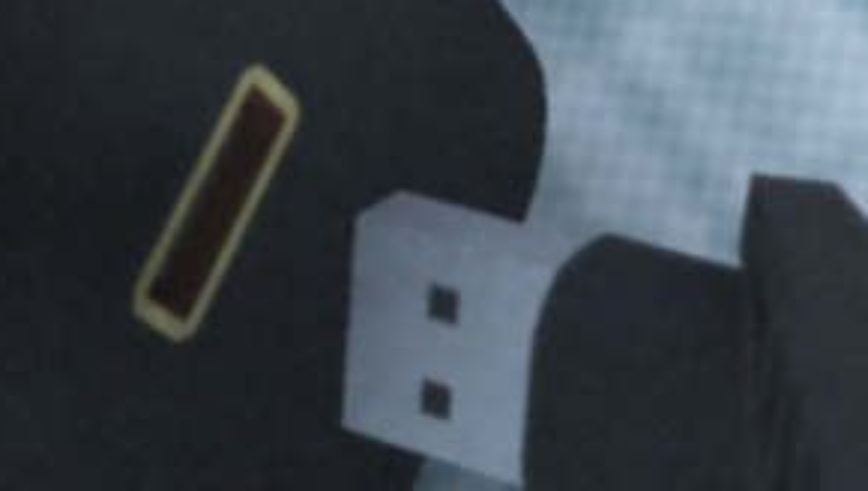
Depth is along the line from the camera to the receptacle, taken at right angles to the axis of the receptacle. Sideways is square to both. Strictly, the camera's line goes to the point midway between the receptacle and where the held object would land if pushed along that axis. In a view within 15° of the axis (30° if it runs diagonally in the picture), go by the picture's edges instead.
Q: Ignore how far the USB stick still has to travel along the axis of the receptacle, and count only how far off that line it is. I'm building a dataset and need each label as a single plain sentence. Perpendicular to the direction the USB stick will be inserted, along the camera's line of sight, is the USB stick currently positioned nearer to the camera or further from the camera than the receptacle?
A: It is positioned further from the camera.
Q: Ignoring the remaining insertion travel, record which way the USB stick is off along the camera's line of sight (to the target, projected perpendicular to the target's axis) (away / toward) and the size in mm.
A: Away, 4.9 mm
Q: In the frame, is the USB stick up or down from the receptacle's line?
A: It's down from the line in the frame.
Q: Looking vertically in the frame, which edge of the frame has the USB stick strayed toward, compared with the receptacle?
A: The bottom edge
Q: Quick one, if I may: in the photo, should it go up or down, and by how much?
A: Up, 2.7 mm
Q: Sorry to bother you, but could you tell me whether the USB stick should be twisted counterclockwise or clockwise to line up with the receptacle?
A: Clockwise
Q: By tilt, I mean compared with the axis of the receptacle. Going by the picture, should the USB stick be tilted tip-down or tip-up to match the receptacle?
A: tip-up
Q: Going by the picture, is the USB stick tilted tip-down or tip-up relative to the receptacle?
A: tip-down
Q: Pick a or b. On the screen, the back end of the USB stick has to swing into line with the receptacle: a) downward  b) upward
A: a
